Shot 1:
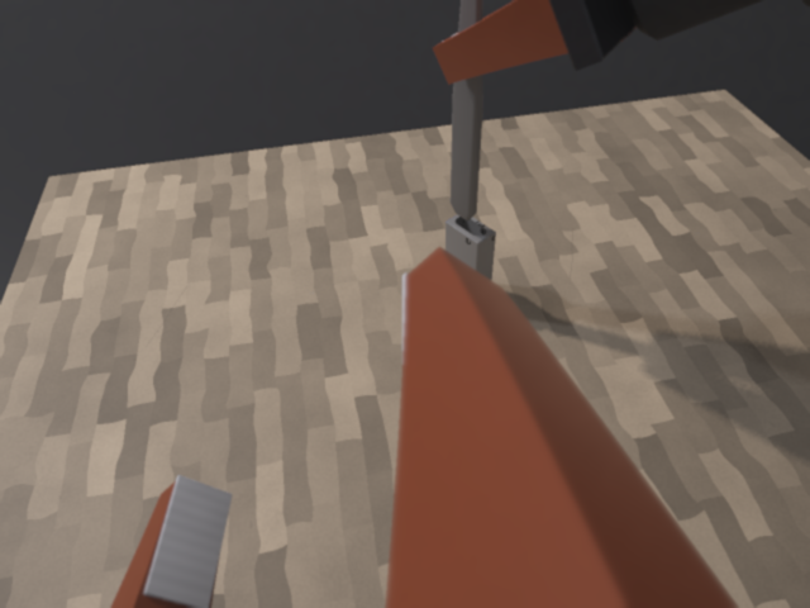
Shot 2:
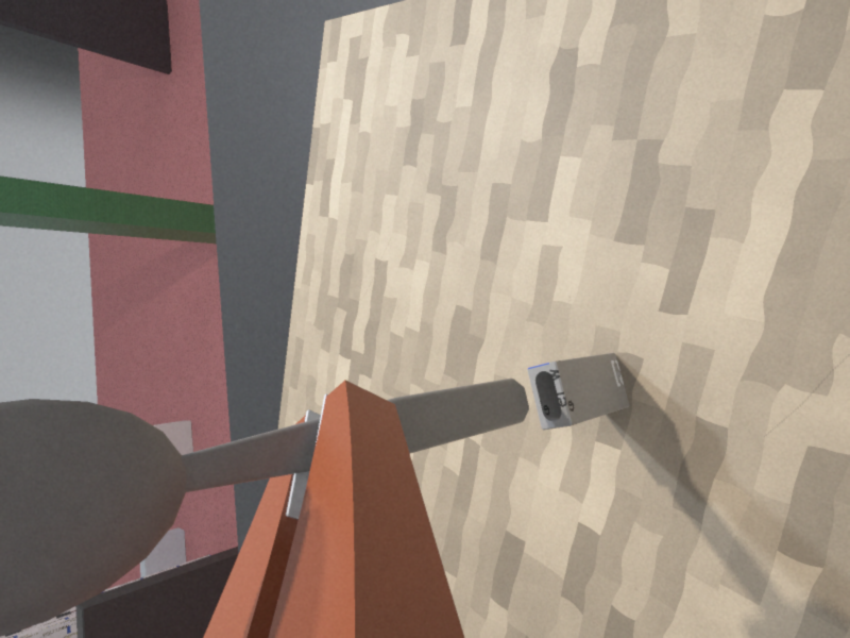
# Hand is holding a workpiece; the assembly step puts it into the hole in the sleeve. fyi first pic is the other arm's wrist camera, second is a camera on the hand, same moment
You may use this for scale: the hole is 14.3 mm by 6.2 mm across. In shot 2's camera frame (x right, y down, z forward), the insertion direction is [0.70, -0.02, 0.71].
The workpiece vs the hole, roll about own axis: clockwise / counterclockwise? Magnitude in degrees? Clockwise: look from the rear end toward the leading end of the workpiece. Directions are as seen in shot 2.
0°
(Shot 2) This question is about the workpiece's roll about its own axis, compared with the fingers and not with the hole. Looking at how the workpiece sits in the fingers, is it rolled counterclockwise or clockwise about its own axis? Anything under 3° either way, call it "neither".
clockwise
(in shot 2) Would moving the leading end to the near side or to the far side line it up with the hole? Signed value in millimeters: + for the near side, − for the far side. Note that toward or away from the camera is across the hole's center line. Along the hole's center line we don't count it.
4
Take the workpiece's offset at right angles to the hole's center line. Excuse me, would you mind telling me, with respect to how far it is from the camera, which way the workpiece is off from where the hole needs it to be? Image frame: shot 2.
Too far from the camera
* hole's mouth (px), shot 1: (470, 226)
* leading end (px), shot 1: (463, 215)
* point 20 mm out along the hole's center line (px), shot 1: (472, 182)
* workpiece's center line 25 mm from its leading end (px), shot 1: (465, 157)
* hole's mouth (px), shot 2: (548, 396)
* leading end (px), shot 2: (523, 398)
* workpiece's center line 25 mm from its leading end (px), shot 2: (465, 411)
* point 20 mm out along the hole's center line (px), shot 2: (506, 405)
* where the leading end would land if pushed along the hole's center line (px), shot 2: (536, 395)
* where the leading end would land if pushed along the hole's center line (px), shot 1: (462, 229)
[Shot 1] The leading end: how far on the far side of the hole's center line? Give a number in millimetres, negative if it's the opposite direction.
-2
